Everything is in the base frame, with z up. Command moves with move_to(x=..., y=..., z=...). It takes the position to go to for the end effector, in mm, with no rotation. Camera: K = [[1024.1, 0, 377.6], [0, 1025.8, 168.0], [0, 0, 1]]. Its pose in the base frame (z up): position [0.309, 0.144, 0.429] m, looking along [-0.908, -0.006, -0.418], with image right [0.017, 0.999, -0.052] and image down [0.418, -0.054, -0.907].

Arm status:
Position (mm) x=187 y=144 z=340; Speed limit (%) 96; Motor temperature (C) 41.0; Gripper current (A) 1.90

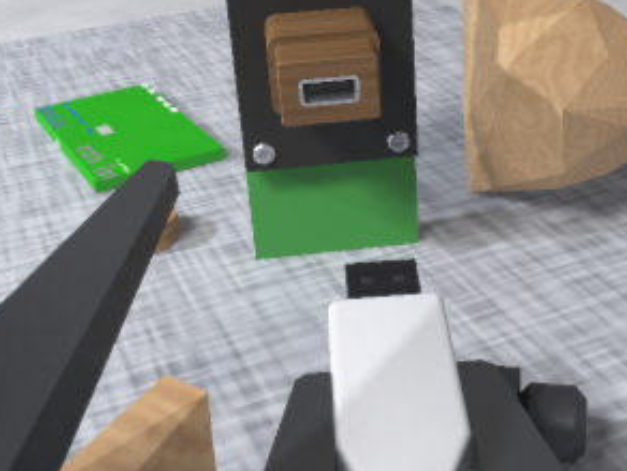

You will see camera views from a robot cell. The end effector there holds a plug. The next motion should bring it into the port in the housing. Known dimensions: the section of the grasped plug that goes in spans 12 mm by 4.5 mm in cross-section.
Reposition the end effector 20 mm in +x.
move_to(x=207, y=144, z=340)

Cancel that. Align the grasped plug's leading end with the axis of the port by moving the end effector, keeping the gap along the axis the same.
move_to(x=187, y=142, z=345)
